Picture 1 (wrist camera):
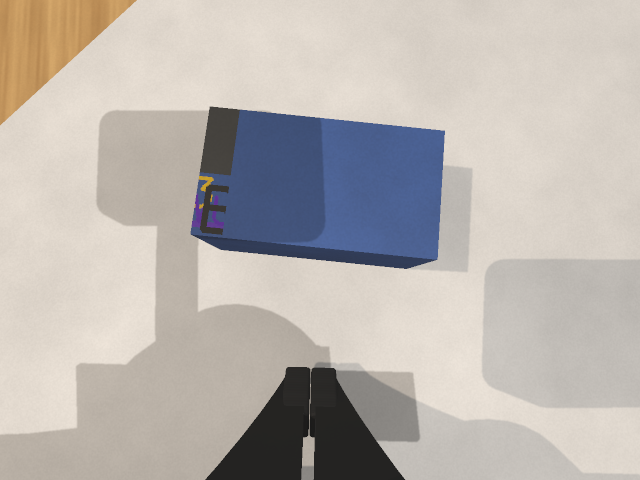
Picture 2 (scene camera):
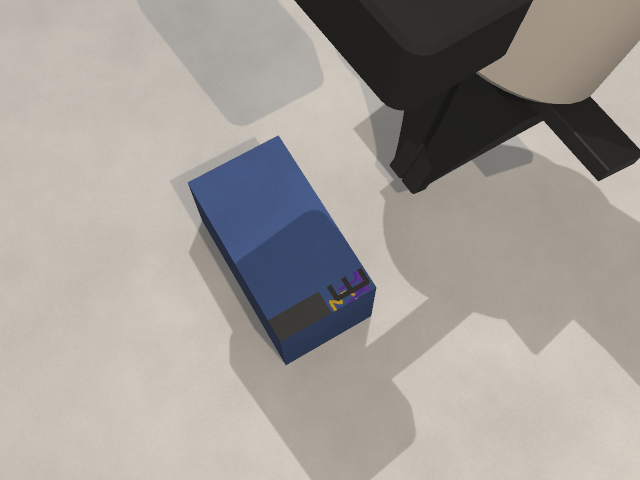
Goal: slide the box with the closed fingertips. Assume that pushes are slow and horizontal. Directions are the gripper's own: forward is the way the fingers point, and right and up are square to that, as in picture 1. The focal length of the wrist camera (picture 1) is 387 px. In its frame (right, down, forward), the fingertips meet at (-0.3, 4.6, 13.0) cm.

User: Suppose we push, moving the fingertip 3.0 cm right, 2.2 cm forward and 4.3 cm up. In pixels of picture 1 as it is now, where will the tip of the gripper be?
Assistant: (400, 238)

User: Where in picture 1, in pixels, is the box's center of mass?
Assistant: (319, 197)

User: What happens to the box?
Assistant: It slides, and turns counterclockwise by about 15° (seen from above).

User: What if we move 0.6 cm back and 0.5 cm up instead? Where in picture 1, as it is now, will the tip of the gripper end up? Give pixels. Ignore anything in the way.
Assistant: (310, 376)

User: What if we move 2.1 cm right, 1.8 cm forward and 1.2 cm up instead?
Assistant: (368, 318)
